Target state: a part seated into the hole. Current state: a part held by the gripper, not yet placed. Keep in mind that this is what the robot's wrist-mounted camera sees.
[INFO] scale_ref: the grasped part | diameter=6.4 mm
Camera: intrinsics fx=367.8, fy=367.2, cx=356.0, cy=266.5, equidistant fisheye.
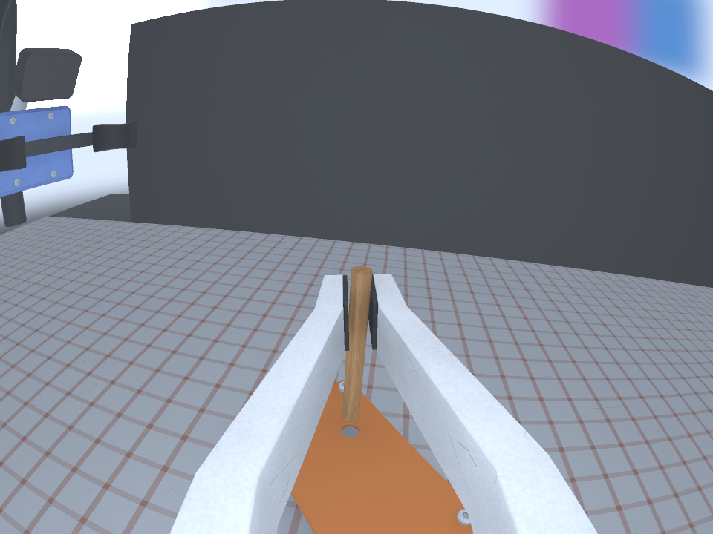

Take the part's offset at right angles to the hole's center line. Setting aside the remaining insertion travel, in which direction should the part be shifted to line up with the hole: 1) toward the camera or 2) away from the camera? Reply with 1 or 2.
1

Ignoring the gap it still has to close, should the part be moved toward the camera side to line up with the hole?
Yes
